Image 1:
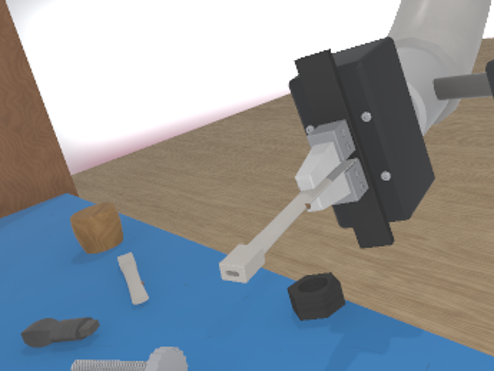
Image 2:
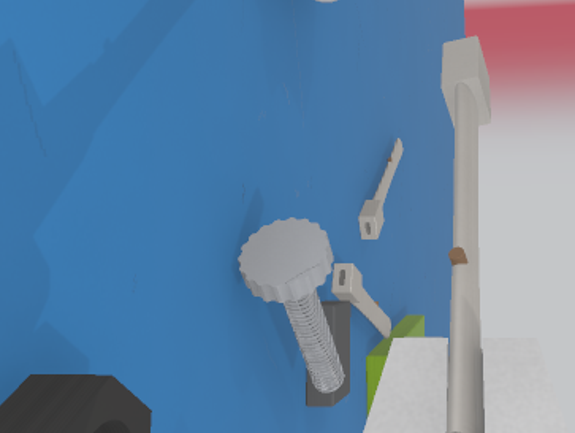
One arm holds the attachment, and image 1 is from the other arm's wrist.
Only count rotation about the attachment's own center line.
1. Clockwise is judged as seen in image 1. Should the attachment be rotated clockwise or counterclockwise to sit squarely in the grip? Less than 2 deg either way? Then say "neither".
counterclockwise

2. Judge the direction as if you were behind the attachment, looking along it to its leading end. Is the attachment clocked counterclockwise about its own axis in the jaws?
yes

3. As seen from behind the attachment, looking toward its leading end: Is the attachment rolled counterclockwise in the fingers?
yes

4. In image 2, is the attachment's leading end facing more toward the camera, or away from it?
away
